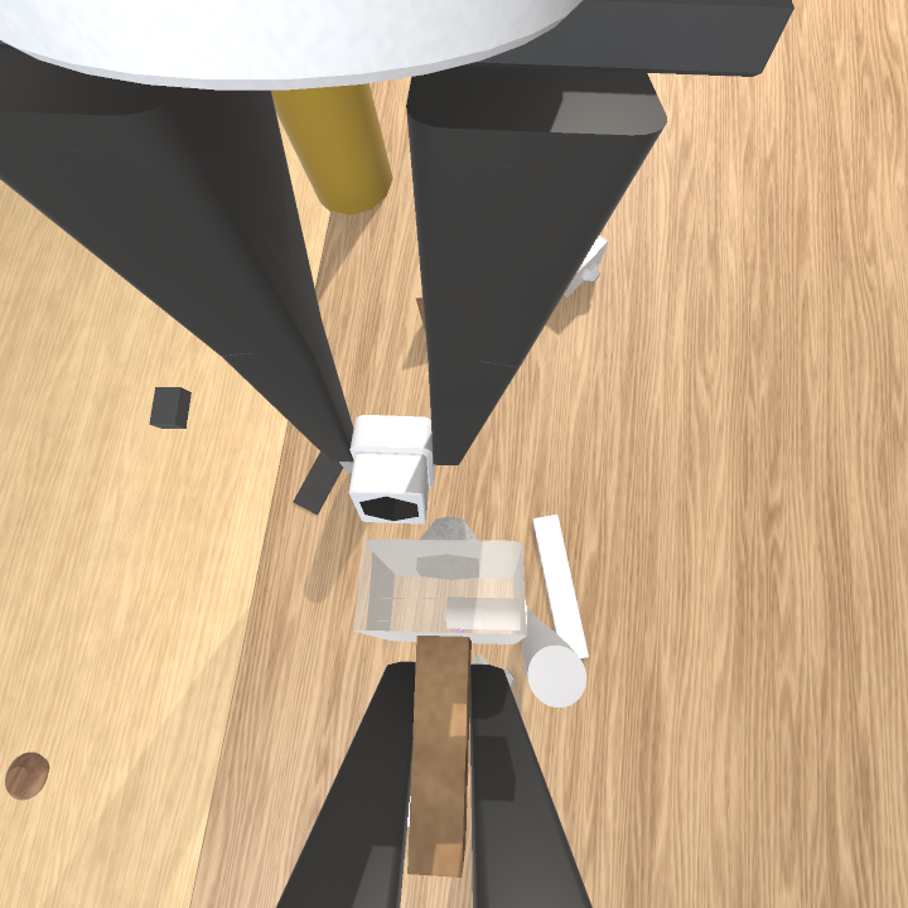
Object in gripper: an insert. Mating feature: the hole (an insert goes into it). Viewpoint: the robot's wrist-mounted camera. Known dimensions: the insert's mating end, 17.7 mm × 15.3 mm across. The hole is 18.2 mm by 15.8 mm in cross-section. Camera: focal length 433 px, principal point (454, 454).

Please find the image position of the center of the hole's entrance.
(390, 509)
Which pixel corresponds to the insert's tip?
(450, 521)
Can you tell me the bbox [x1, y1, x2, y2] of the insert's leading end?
[436, 516, 464, 525]
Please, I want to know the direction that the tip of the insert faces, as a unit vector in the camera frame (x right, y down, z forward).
[0.03, -0.90, 0.44]
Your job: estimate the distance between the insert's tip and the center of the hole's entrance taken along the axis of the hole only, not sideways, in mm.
4 mm
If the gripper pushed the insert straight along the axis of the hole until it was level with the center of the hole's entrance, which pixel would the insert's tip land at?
(450, 506)
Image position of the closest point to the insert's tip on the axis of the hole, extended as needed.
(388, 523)
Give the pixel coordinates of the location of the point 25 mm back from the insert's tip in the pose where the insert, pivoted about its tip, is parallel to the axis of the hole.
(446, 619)
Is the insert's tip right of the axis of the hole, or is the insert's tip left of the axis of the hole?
right
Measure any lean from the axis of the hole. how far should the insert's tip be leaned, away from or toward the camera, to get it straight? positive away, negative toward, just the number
+4°
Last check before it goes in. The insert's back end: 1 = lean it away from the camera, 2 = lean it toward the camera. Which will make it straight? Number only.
2
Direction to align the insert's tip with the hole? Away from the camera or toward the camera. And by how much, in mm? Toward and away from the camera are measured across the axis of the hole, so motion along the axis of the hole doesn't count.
away, 5 mm
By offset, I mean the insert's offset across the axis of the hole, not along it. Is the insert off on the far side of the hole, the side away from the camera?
No
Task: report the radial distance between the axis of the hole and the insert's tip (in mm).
17 mm
